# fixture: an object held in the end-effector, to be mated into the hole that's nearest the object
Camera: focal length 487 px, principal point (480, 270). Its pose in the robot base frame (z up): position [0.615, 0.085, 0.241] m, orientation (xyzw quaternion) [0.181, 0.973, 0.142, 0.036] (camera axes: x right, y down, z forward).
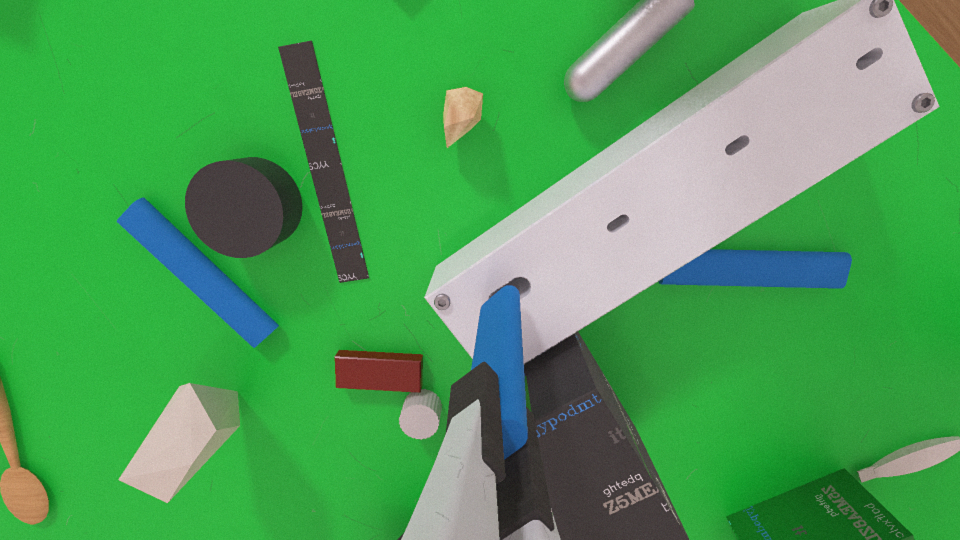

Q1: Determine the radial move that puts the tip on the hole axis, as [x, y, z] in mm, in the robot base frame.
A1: [-4.4, 0.7, 0.0]
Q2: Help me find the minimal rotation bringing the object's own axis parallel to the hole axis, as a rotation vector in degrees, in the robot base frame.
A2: [0, -2, 0]
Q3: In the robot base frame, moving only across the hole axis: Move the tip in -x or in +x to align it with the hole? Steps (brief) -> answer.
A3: Move right ≈ 4.4 mm, along [-0.96, 0.27, 0.00]
Move away from the camera ≈ -0.5 mm, along [0.27, 0.96, 0.00]
x: 4.4 × -0.96 + -0.5 × 0.27 = -4.4 mm
=> -x
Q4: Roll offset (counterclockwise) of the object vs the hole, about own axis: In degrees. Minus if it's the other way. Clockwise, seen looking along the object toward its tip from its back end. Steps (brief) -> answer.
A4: Across its tip, its midline runs from (483, 316) to (516, 288)
Matched to the hole, that would run from (481, 314) to (518, 290)
So it's rolled about 7° counterclockwise
=> 7
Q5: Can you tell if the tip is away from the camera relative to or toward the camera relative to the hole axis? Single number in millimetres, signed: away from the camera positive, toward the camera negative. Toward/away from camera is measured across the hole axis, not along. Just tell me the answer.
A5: 0.5
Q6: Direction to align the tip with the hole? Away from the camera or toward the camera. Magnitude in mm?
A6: 0.5 mm toward
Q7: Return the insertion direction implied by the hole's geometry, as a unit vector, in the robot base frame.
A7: [0.00, 0.00, -1.00]
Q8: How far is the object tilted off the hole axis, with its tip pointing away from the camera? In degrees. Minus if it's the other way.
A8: -1
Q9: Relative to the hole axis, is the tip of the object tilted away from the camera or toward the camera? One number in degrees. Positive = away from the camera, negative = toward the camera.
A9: -1
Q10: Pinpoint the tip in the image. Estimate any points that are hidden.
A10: (499, 302)
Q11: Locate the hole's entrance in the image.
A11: (509, 294)
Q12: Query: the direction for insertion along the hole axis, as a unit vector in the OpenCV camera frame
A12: [0.02, -0.29, 0.96]
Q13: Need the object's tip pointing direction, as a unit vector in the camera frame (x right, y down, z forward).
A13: [0.06, -0.30, 0.95]
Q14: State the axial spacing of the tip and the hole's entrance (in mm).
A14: 7.6
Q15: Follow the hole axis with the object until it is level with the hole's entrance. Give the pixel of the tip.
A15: (499, 296)
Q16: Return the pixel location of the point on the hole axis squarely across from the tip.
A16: (510, 300)
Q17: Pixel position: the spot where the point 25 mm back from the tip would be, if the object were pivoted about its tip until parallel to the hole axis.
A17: (501, 327)
